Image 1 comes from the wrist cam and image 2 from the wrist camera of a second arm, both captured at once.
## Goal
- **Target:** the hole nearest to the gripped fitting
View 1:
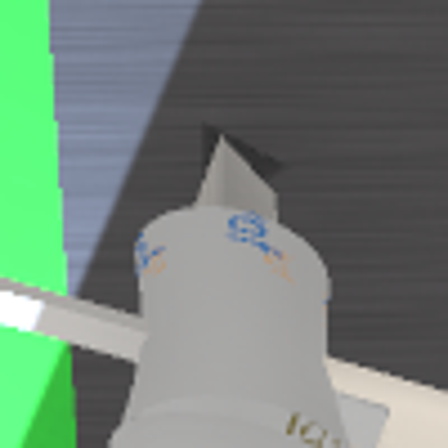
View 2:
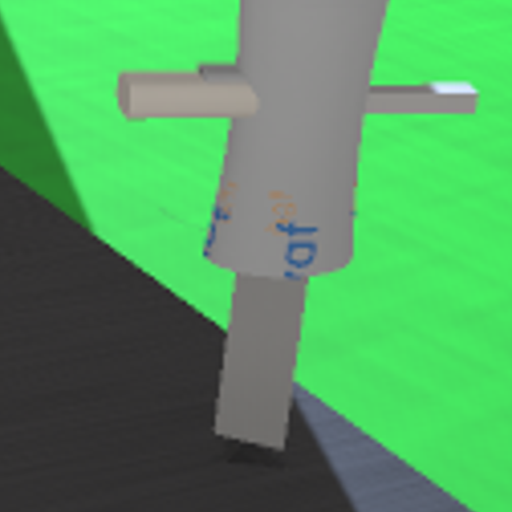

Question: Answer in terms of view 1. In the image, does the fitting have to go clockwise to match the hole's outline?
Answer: No.
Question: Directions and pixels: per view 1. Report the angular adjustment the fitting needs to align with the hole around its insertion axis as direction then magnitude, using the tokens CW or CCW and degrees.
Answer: CCW 22
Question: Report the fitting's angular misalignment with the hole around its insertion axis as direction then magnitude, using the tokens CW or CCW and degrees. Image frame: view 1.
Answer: CW 22
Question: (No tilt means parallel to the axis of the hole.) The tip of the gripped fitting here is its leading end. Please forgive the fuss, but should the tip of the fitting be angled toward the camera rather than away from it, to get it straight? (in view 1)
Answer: Yes
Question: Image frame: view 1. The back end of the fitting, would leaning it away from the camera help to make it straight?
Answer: Yes
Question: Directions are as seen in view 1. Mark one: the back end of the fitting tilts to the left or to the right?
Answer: right
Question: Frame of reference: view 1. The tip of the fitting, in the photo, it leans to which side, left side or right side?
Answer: left
